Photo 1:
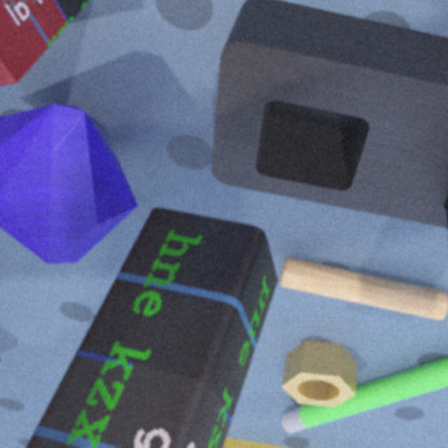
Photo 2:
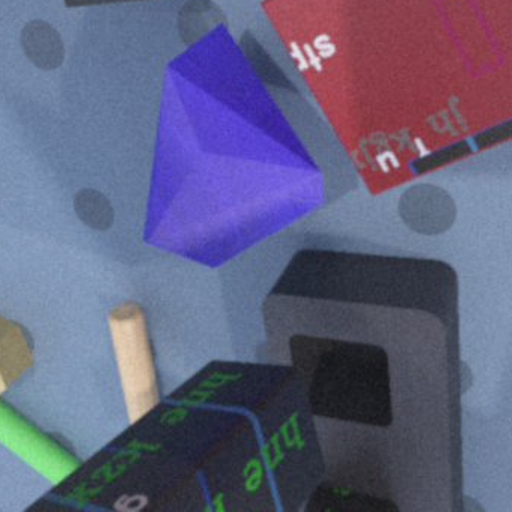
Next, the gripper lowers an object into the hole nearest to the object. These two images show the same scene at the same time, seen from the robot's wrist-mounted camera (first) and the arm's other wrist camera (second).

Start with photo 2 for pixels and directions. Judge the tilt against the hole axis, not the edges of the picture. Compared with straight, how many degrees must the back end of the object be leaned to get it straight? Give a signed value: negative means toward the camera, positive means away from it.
+2°
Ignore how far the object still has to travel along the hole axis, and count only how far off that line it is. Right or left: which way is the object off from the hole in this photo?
It's off to the left.
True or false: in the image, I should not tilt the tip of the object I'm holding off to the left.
False
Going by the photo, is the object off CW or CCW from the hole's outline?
It's off 12° CCW.
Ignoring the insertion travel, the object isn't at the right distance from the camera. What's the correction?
Move it farther from the camera.
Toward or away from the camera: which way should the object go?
Away from the camera
